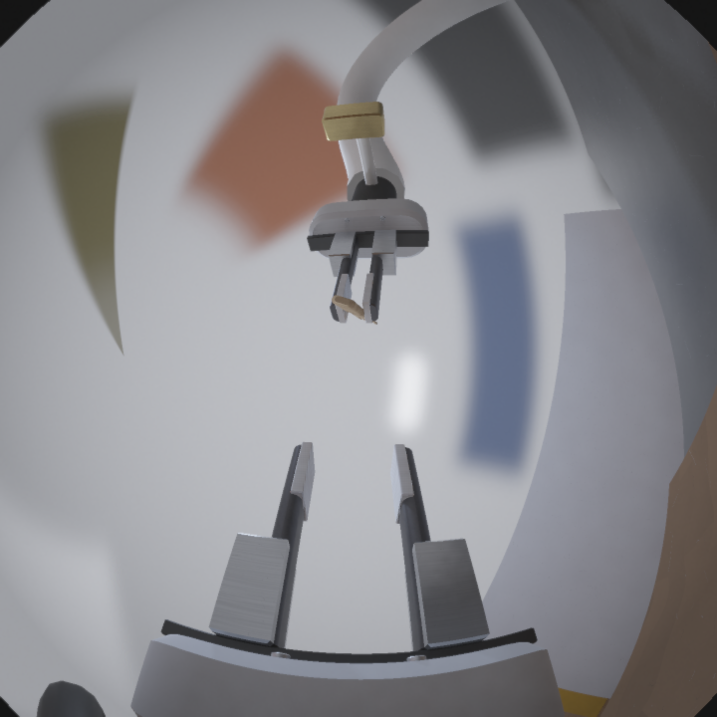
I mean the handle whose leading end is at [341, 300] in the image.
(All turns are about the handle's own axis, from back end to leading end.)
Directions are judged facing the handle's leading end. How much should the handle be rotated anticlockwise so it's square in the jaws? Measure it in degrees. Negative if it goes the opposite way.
18.1
